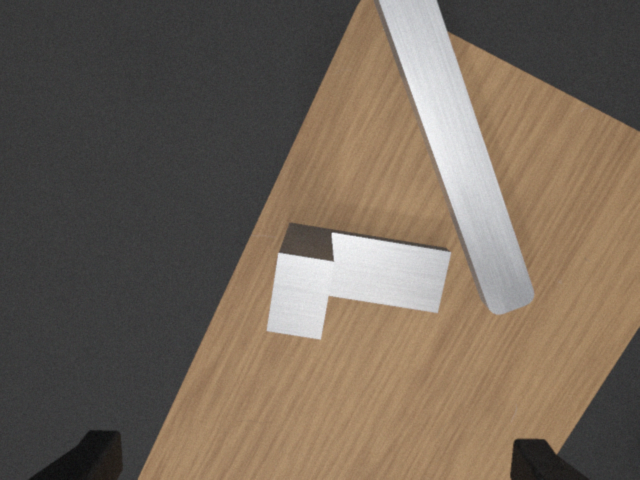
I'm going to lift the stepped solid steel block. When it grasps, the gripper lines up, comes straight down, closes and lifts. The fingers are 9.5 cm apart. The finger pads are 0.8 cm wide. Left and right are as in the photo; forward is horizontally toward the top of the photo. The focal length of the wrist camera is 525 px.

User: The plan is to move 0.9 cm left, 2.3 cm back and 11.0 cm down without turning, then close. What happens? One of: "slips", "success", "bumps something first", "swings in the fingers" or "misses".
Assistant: misses

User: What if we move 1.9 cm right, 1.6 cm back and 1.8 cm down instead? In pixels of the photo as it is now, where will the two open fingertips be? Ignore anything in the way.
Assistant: (219, 462) and (552, 468)

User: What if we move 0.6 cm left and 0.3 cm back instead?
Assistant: (97, 459) and (484, 467)

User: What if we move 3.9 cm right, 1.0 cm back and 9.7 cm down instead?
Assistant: (298, 336) and (519, 340)

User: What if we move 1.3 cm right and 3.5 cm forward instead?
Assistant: (168, 315) and (579, 323)

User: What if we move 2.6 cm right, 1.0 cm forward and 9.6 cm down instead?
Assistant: (268, 293) and (495, 297)
